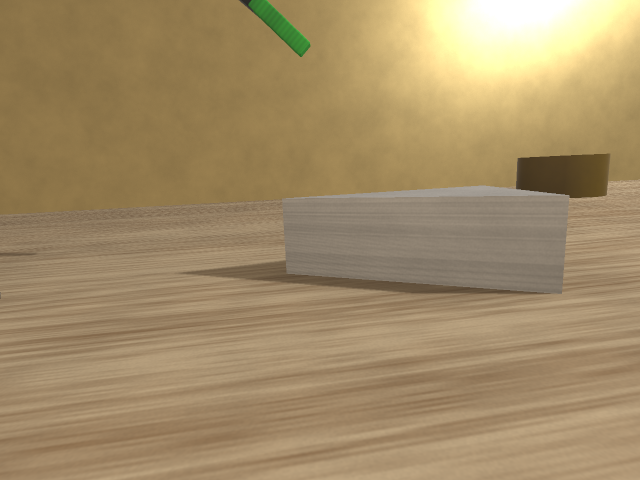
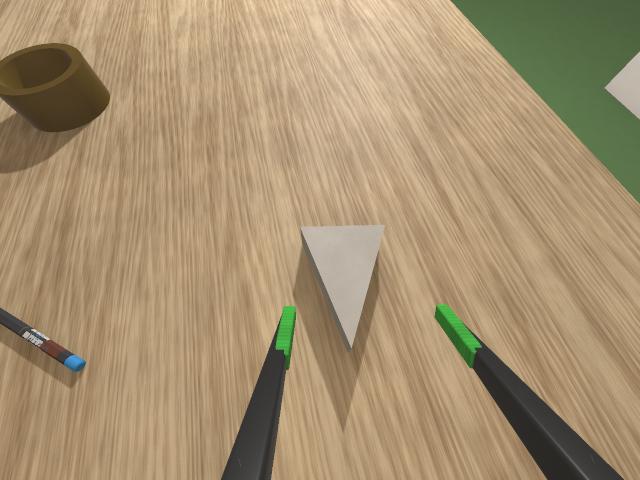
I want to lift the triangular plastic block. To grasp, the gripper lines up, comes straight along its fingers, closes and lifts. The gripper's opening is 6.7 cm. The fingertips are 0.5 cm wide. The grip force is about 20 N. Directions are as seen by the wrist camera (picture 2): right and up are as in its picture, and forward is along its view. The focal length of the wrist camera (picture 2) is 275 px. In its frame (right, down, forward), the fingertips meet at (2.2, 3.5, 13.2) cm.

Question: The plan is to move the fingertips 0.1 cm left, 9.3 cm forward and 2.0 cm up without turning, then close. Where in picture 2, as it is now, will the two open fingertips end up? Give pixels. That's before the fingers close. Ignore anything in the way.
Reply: (305, 258) and (386, 257)

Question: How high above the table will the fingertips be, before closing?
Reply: 2.7 cm

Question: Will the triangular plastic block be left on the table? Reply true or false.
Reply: false
